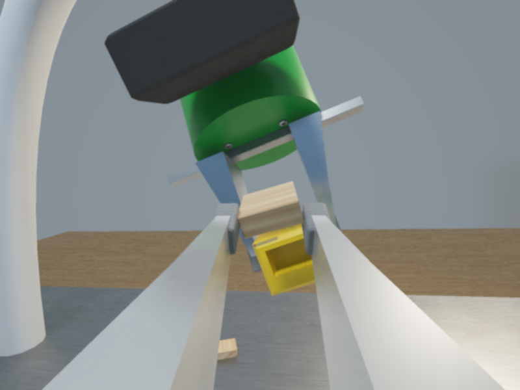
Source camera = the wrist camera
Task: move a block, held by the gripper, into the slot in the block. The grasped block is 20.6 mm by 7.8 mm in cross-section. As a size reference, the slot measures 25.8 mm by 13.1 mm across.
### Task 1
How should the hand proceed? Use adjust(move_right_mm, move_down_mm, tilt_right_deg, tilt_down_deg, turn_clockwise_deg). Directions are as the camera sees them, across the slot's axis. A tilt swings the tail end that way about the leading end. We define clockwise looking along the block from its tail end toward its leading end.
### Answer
adjust(10.1, 28.6, -6, -13, -5)

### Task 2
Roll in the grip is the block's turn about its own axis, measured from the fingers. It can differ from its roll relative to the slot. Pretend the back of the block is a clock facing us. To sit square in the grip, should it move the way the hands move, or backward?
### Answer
It should move the way the hands move, 17°.

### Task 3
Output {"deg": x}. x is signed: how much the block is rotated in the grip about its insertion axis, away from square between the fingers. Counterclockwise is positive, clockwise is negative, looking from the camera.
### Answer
{"deg": 17}

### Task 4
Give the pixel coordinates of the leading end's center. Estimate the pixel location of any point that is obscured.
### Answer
(270, 197)

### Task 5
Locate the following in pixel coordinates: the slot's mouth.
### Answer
(295, 255)

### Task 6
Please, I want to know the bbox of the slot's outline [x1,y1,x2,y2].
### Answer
[264, 233, 327, 276]

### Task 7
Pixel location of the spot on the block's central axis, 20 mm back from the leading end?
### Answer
(270, 216)

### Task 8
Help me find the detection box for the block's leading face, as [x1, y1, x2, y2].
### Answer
[243, 180, 297, 212]

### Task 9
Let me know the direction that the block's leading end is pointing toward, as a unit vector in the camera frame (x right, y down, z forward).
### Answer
[0.03, -0.32, 0.95]

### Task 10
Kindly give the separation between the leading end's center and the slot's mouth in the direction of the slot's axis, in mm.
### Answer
15.7 mm

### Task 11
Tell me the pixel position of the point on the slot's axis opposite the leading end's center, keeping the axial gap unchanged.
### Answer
(294, 267)

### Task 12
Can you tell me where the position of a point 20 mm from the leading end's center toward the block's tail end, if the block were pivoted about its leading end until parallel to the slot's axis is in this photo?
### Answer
(264, 202)
